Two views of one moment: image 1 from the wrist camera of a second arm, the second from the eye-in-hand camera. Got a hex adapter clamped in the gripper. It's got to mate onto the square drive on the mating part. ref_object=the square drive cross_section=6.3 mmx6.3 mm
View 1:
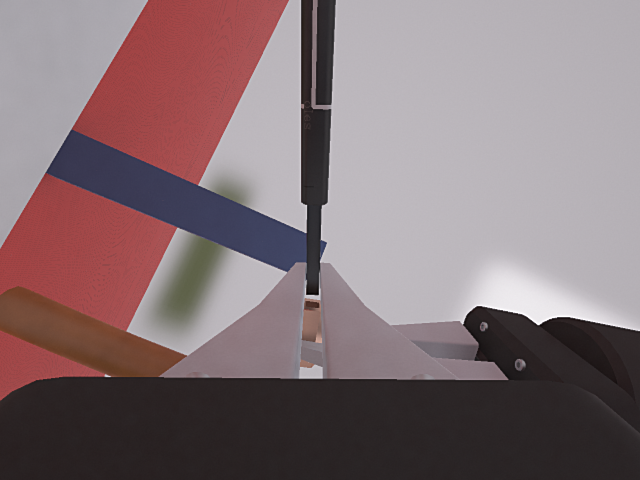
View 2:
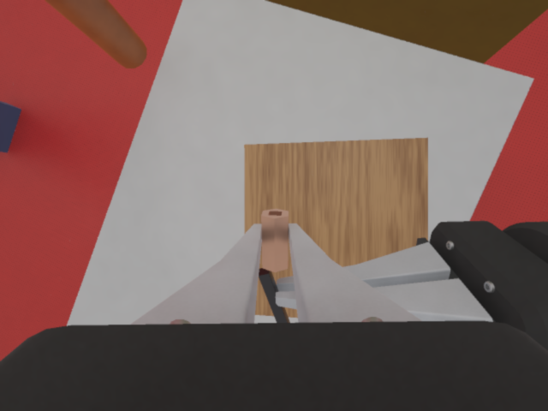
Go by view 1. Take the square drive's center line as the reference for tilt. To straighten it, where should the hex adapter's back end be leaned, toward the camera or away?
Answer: It should be leaned away from the camera.

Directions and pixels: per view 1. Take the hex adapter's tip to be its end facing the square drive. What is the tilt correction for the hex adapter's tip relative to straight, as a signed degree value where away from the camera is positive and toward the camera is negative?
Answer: -16°

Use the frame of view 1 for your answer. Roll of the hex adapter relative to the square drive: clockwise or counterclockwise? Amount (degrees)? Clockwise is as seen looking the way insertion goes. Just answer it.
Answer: counterclockwise, 1°

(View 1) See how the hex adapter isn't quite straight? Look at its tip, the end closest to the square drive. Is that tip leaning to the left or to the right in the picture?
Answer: Right

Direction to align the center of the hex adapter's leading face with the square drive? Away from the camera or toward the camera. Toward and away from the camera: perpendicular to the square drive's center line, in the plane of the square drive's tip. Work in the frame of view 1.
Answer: away

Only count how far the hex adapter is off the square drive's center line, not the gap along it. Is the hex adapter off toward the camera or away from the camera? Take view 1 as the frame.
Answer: toward the camera
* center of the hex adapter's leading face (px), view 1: (312, 304)
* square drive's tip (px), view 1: (312, 291)
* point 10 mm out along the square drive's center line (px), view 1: (312, 306)
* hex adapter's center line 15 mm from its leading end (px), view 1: (307, 332)
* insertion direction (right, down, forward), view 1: [0.03, -0.88, -0.47]
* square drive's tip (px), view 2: (263, 271)
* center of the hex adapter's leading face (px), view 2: (275, 265)
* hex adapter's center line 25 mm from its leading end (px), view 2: (275, 221)
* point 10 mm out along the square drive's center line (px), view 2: (258, 256)
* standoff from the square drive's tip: 2.3 mm
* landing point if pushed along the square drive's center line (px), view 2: (276, 268)
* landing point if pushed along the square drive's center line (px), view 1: (312, 300)
